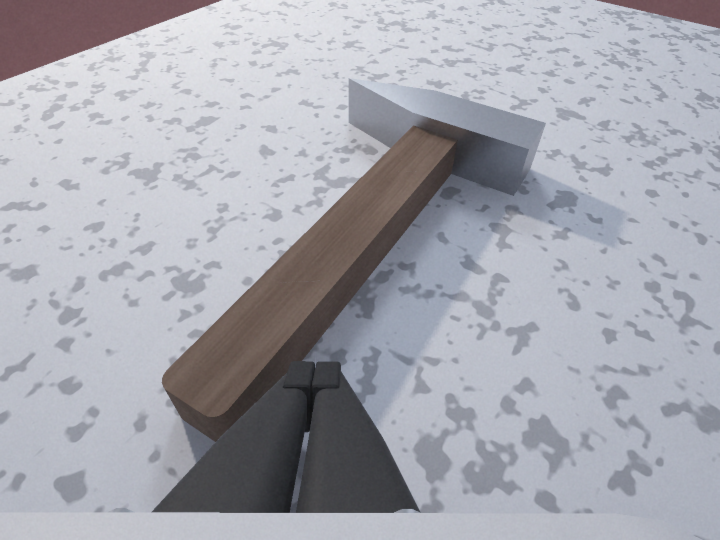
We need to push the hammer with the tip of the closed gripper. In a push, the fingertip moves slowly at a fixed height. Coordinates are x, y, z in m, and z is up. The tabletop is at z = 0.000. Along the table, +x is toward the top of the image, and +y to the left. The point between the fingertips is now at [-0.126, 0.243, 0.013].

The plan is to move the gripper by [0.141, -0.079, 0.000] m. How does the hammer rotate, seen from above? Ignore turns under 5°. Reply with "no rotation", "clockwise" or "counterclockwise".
counterclockwise

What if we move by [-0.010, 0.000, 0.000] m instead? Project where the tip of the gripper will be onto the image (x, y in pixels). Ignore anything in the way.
[313, 415]
